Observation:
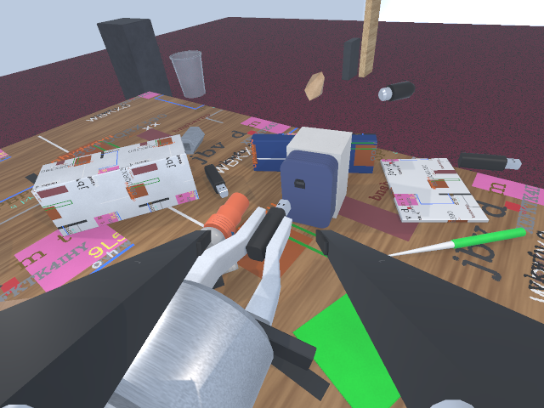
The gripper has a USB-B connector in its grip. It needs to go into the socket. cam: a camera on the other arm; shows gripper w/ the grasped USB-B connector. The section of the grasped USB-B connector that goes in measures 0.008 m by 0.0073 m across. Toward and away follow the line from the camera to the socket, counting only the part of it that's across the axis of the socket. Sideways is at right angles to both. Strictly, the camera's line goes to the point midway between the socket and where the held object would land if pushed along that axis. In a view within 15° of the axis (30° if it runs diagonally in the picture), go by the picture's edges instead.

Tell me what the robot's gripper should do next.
Roll the USB-B connector 6° clockwise, as seen from its tail end. Shift the USB-B connector 1.4 mm right and 3.9 mm toward the camera. Then push it straight in.
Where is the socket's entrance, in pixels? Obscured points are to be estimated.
(299, 183)
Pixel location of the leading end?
(285, 203)
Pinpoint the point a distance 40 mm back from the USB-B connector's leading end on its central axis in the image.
(261, 243)
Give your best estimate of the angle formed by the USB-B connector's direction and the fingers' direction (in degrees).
0°
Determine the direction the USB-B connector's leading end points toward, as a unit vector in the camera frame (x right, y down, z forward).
[0.40, -0.62, 0.68]
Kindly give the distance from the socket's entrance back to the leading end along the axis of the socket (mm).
21.8 mm
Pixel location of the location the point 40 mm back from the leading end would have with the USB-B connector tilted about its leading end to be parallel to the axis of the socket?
(261, 242)
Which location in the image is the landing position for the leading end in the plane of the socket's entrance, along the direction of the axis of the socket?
(296, 186)
